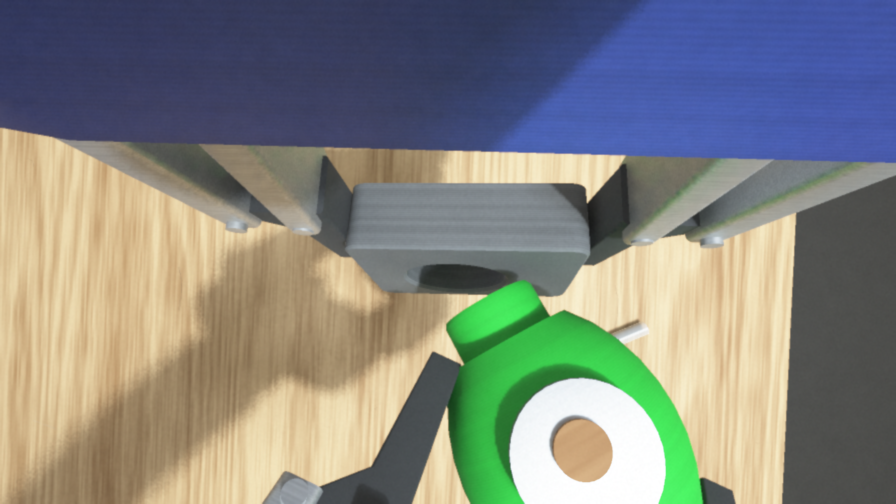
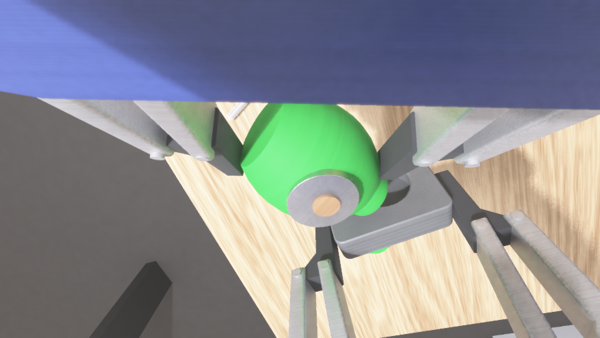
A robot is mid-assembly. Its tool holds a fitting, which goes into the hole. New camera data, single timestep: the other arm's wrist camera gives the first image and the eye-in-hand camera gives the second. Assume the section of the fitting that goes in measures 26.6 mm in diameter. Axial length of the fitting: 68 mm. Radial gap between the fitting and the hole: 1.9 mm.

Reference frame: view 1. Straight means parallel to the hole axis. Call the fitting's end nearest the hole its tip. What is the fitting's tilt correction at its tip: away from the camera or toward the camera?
The tip needs 3° away from the camera.

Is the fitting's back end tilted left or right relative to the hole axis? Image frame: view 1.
Right

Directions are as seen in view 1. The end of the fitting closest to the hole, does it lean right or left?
It leans left.

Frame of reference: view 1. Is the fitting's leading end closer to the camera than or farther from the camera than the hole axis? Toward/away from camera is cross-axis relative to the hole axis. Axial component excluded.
Closer

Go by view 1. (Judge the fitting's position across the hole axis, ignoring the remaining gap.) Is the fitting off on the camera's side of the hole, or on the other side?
the camera's side
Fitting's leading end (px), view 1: (486, 303)
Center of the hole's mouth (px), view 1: (455, 279)
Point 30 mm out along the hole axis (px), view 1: (451, 380)
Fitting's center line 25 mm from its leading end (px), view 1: (533, 387)
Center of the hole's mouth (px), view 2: (382, 183)
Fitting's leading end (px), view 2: (368, 193)
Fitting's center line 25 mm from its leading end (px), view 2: (334, 173)
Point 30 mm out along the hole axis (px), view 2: (372, 146)
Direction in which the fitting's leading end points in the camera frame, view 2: [0.79, 0.43, 0.45]
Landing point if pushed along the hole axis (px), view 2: (372, 203)
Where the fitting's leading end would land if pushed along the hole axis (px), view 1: (486, 270)
